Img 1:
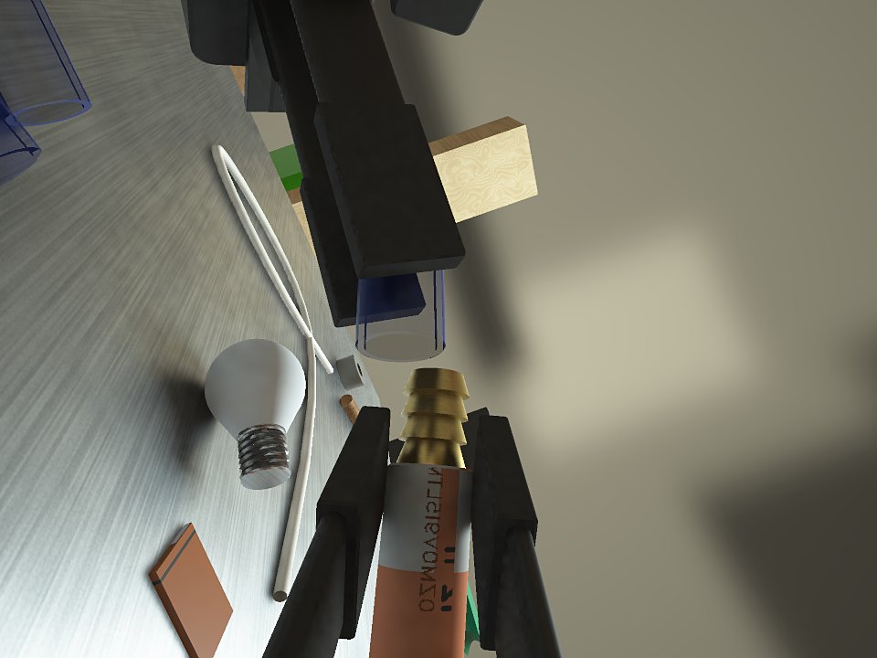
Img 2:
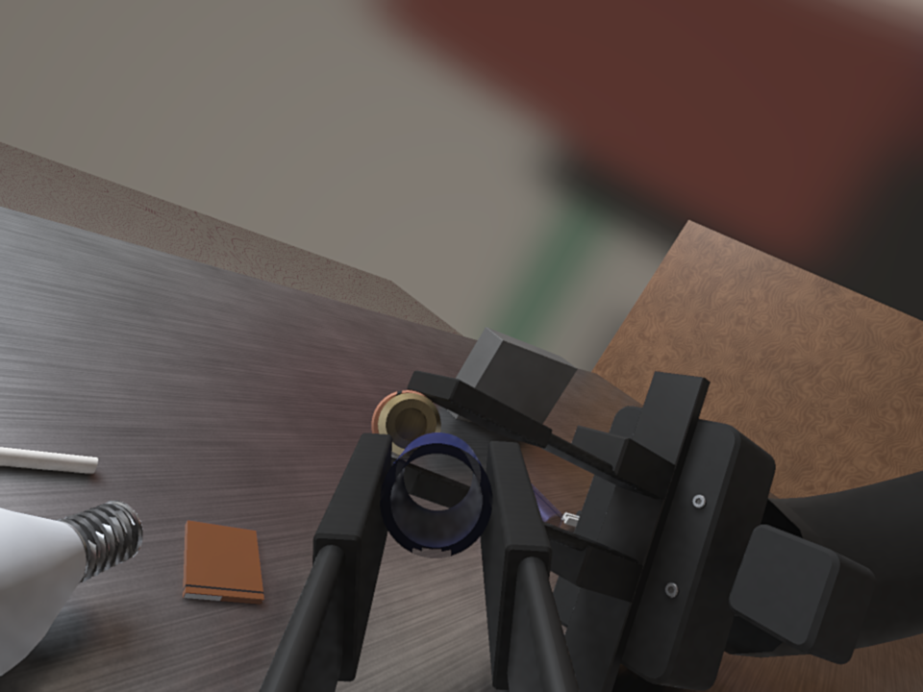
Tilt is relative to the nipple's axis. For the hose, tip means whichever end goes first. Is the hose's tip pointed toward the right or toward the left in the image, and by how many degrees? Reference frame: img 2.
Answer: Toward the right, 7°
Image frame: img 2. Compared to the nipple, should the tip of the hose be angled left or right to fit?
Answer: Left.
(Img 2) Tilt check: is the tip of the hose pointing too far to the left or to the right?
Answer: right
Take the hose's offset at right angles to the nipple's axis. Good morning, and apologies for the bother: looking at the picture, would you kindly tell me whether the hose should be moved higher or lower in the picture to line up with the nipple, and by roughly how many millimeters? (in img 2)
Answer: Higher, by 12 mm
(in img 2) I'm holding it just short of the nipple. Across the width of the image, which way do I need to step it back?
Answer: To the left.
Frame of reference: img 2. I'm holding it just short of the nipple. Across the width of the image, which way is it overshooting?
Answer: To the right.
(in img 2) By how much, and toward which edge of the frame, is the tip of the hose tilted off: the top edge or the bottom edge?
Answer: 3° toward the top edge
